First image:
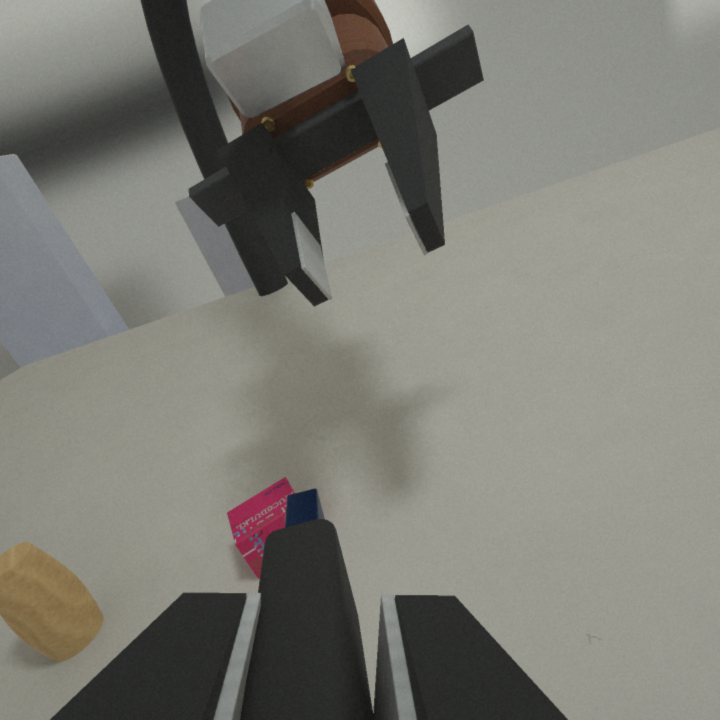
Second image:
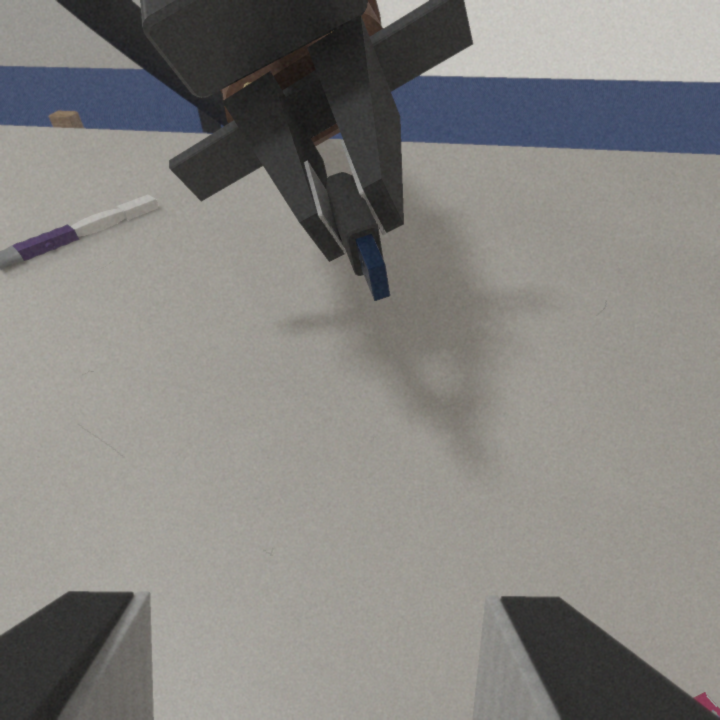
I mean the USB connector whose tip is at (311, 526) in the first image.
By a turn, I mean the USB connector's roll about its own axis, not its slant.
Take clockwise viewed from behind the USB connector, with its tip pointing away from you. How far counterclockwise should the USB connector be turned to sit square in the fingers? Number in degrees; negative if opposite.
-15
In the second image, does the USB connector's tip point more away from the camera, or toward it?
toward
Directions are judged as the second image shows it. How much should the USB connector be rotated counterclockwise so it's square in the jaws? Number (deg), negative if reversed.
15
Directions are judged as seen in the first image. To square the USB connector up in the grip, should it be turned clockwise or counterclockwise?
clockwise
